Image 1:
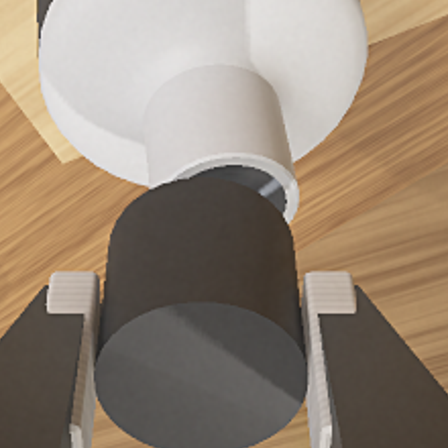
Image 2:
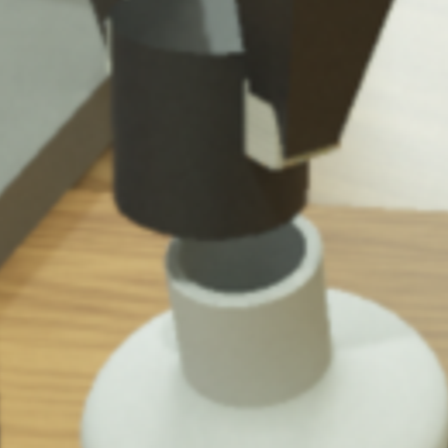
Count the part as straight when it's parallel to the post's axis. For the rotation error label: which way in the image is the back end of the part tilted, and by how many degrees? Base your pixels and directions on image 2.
Right, 7°
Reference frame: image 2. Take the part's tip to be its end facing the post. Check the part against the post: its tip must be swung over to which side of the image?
Right
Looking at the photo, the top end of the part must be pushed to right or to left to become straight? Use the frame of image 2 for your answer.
left
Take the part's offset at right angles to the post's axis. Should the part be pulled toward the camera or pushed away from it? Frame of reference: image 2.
pulled
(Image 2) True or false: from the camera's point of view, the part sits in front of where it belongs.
False
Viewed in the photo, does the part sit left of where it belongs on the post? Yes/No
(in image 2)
Yes
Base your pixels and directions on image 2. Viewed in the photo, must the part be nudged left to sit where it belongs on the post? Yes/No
No
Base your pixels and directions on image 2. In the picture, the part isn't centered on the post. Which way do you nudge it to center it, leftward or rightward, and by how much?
Rightward, 3 mm
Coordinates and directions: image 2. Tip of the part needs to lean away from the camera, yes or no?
Yes
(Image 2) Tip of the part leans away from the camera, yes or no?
No
